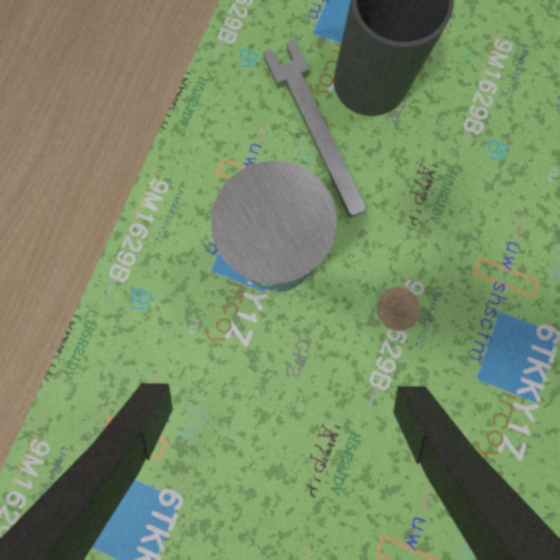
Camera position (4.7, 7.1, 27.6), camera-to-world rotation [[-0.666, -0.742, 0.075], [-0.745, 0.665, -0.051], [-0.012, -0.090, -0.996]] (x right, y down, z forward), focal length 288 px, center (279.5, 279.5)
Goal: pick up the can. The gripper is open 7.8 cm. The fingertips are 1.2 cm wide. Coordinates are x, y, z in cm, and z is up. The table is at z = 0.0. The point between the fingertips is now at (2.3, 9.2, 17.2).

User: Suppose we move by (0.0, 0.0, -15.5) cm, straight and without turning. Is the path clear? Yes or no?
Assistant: Yes

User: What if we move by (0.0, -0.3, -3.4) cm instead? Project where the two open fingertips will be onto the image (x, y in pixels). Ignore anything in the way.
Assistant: (205, 368) and (372, 370)

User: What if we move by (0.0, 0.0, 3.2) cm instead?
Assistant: (119, 438) and (447, 443)

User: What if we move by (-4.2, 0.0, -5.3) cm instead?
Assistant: (262, 426) and (411, 428)

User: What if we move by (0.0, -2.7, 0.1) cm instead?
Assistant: (228, 345) and (451, 347)

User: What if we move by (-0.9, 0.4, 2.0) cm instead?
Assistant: (152, 452) and (432, 456)

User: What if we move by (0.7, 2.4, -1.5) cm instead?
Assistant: (127, 412) and (323, 415)
